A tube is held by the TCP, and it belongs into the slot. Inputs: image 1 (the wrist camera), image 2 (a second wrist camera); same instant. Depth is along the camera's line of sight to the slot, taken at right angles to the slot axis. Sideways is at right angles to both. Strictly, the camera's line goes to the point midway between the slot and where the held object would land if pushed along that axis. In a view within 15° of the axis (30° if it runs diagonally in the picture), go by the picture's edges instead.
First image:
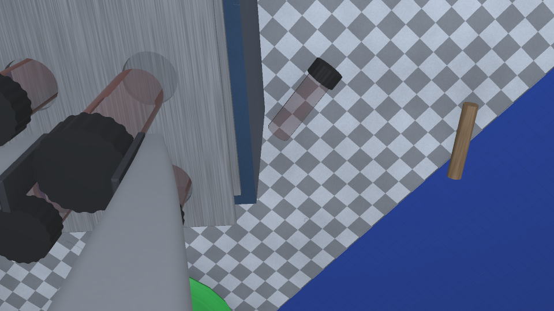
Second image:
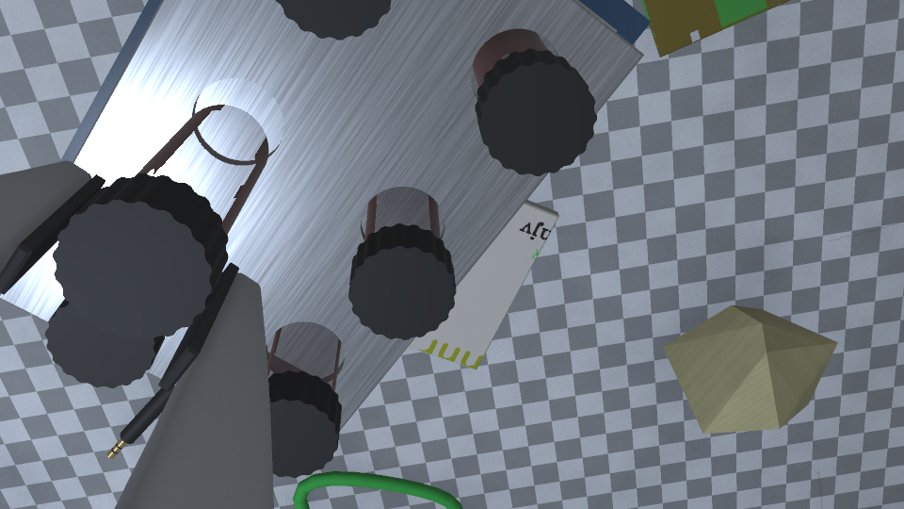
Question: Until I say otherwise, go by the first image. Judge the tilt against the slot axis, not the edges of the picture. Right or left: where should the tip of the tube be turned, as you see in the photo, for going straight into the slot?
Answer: right

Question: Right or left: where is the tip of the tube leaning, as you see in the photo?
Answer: left

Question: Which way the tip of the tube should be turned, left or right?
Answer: It should be turned to the right.
